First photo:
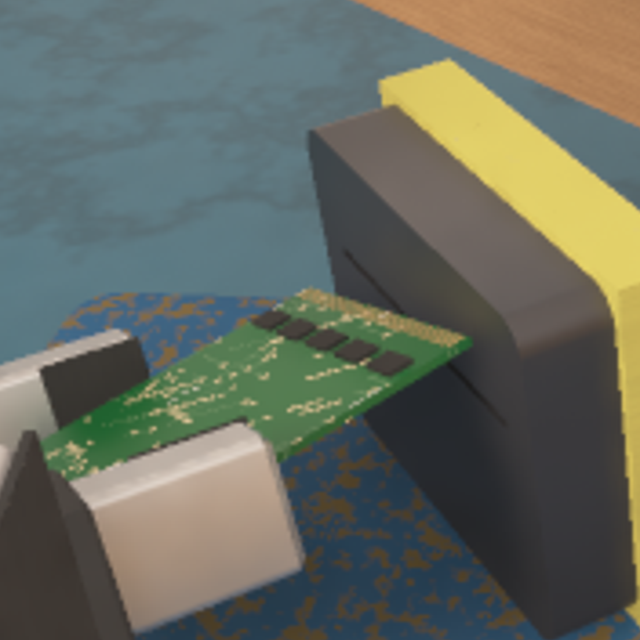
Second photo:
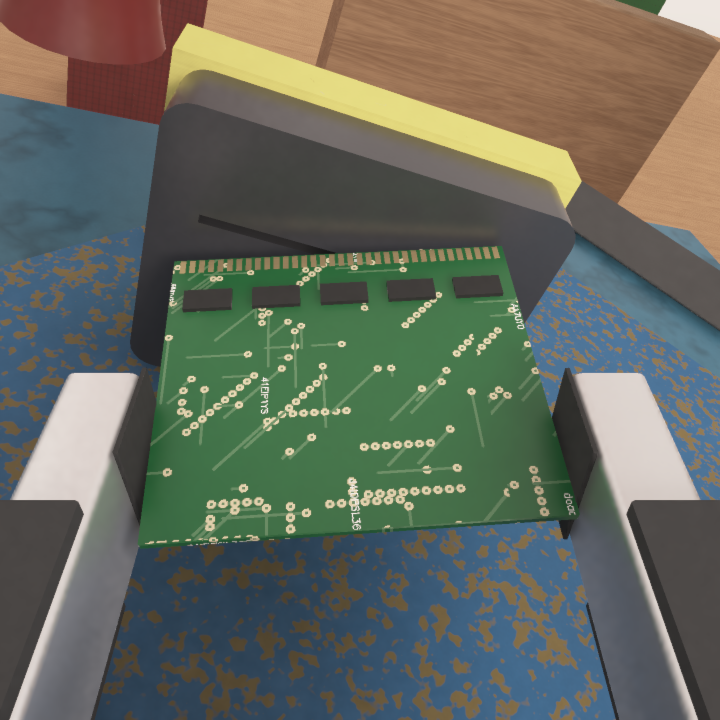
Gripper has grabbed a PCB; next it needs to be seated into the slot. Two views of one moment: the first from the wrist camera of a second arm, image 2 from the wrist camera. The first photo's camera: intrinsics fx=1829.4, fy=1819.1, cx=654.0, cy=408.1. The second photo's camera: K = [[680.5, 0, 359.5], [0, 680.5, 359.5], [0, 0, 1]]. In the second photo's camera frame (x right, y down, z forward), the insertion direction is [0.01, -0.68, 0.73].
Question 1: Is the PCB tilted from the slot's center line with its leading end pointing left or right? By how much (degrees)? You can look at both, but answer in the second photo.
Left, 4.9 deg
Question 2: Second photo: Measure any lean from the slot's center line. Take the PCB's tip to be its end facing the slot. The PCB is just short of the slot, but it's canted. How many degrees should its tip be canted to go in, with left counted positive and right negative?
-4.9°
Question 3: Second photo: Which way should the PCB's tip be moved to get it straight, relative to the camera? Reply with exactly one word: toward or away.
away
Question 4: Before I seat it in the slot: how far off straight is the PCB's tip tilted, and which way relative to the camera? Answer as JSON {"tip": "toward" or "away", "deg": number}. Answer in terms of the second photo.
{"tip": "toward", "deg": 9.5}
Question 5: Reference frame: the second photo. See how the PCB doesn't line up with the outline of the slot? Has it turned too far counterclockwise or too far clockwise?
counterclockwise
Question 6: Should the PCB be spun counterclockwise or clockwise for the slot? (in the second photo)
Clockwise
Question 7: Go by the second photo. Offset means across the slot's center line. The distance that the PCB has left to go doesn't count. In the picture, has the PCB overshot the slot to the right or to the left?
It has overshot to the left.
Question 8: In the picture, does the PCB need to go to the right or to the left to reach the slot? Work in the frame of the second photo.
It needs to go to the right.
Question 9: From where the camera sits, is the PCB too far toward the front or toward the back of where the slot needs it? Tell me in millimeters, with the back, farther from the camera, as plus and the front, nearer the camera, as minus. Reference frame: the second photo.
-4.6 mm
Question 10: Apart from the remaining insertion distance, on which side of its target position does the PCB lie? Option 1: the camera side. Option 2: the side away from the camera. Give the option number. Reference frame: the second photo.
1
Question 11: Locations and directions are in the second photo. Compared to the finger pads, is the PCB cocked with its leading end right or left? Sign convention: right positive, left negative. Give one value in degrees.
-4.2
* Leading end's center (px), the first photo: [385, 312]
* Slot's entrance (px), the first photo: [419, 331]
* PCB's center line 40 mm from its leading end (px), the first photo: [200, 422]
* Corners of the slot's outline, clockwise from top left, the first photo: [344, 248], [504, 418], [505, 428], [346, 256]
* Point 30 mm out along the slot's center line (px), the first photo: [269, 386]
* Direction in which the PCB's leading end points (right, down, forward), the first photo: [0.77, -0.51, 0.39]
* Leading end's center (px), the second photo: [340, 255]
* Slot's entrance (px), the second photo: [355, 262]
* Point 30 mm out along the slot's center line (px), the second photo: [354, 349]
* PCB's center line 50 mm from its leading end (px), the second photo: [356, 454]
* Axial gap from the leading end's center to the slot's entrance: 4.3 mm
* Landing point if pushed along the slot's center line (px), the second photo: [340, 244]
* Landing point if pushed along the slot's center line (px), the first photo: [406, 305]
